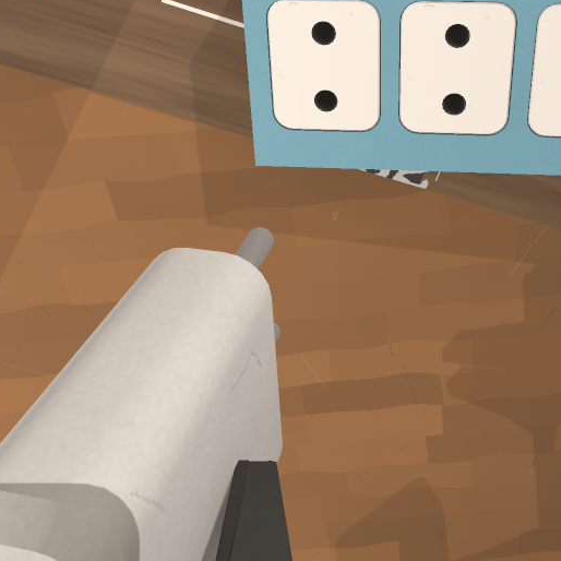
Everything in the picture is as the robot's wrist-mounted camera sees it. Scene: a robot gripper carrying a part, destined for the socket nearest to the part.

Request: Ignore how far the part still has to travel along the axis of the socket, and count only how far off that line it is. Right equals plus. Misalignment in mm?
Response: 3.4 mm
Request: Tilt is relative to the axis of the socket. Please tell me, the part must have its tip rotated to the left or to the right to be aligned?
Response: To the left.
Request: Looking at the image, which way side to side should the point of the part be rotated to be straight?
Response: Left
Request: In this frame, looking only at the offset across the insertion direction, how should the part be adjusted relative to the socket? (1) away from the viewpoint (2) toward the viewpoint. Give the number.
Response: 2
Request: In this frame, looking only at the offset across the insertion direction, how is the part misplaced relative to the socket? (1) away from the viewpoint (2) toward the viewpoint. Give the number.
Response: 1
